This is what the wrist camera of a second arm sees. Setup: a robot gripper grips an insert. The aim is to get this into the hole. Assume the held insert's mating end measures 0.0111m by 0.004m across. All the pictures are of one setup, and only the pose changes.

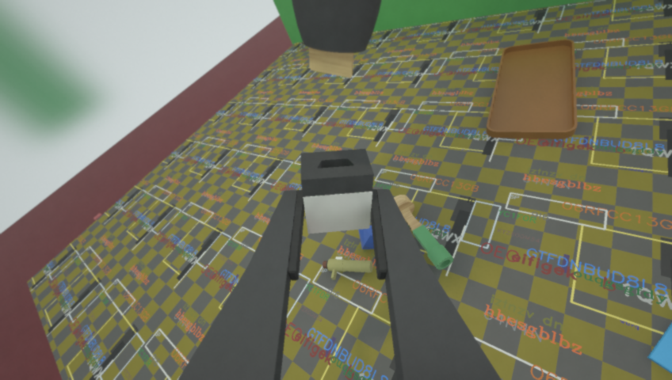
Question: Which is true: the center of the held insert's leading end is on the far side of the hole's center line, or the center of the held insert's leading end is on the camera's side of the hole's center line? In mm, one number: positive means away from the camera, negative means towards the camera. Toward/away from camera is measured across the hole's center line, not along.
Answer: -2
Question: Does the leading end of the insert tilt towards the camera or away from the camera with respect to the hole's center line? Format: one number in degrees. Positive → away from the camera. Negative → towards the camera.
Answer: 1
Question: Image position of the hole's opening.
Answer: (335, 163)
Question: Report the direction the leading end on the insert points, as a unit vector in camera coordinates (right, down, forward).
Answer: [-0.03, 0.75, 0.66]

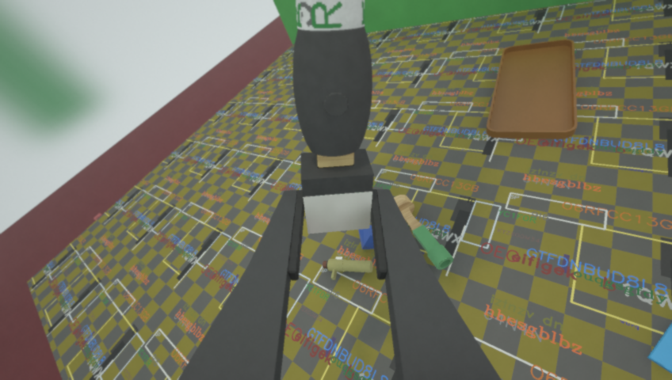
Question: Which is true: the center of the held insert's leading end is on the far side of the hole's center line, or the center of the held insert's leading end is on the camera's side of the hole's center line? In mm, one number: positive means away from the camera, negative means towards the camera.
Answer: 0
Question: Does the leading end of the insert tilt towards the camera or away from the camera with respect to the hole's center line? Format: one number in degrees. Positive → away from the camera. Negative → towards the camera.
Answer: 0
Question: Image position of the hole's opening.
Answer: (335, 163)
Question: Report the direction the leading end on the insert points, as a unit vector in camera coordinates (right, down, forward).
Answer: [0.02, 0.76, 0.65]

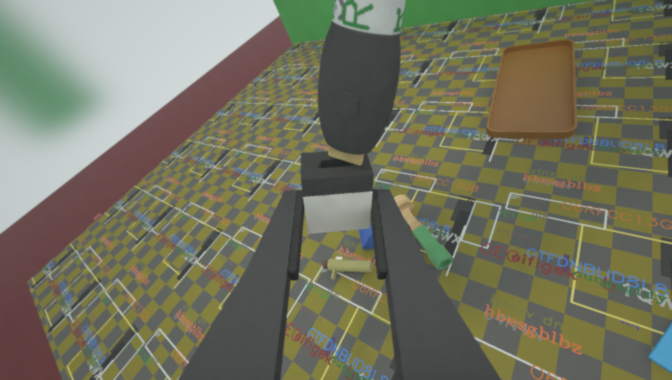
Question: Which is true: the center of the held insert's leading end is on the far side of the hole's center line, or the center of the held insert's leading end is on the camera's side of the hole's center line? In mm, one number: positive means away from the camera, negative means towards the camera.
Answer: 2
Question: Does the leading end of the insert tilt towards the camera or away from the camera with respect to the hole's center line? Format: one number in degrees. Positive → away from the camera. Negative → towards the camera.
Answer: 6
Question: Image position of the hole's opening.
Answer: (335, 163)
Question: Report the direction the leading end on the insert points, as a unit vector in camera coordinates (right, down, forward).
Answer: [-0.09, 0.68, 0.73]

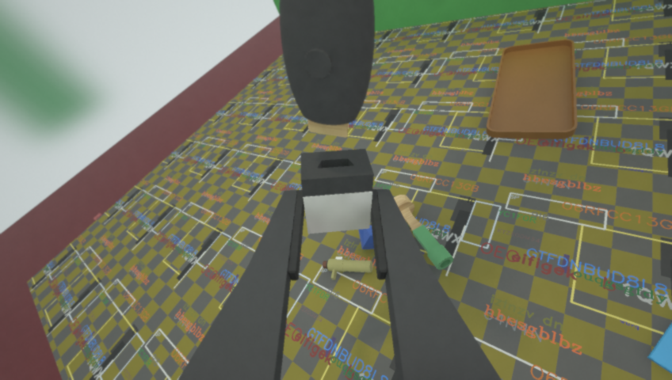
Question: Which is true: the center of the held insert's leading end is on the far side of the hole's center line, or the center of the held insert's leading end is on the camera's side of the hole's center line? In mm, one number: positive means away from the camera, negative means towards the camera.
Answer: -1
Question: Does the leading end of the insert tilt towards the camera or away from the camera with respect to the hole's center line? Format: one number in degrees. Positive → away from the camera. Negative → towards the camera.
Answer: 9
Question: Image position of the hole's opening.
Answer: (335, 163)
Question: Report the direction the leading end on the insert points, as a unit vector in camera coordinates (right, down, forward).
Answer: [0.00, 0.65, 0.76]

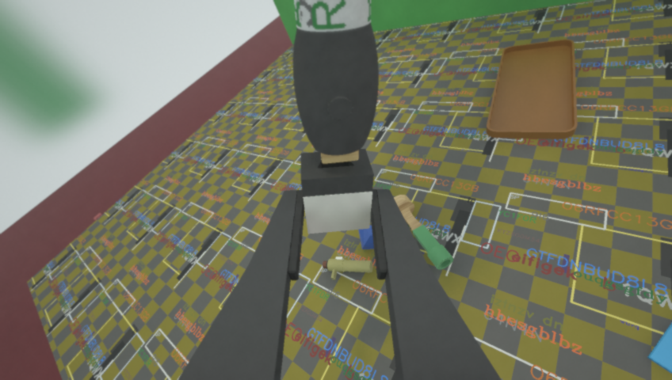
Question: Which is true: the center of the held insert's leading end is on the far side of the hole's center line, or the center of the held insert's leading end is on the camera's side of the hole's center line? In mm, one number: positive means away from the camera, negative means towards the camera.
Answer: 0
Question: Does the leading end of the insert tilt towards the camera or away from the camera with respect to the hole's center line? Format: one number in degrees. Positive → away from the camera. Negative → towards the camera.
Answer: 9
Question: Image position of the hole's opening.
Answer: (335, 163)
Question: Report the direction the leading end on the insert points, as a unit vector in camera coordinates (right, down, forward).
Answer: [0.04, 0.65, 0.76]

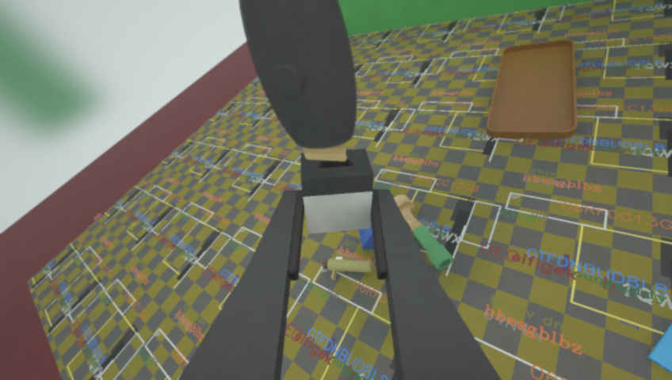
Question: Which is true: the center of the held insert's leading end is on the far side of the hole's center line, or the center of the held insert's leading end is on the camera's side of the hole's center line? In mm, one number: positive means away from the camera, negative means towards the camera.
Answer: -12
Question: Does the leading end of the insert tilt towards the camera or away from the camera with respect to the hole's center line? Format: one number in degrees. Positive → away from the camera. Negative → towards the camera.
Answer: 1
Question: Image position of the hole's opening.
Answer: (335, 163)
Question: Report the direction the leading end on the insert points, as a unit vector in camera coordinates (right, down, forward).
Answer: [0.20, 0.73, 0.66]

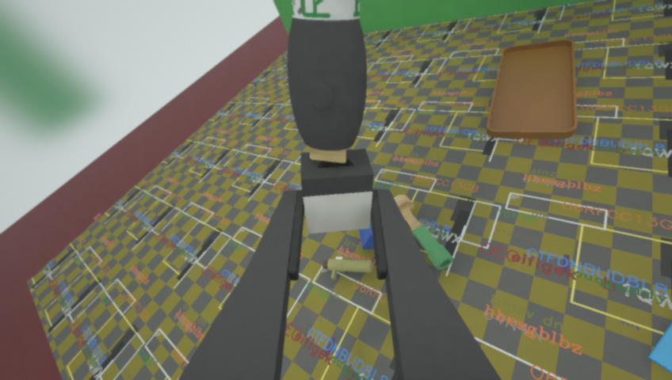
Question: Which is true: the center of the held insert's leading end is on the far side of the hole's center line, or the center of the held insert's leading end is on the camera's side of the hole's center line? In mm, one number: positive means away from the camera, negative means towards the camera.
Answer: 0
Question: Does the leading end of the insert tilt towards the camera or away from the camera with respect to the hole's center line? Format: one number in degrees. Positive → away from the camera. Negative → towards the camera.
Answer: -1
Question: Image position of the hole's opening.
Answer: (335, 163)
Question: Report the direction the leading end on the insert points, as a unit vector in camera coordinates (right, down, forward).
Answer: [0.00, 0.77, 0.64]

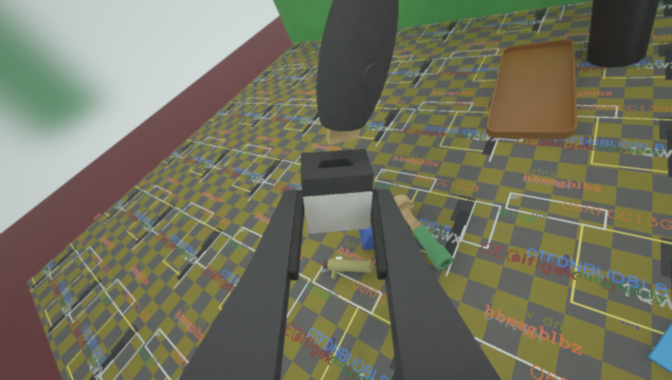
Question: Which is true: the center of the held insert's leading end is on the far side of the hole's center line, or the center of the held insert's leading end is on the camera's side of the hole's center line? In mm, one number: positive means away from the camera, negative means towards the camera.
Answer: 4
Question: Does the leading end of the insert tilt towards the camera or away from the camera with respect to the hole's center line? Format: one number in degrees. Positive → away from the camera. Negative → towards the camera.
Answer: 2
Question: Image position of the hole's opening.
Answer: (335, 163)
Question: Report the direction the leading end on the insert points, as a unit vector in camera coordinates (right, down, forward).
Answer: [-0.16, 0.73, 0.66]
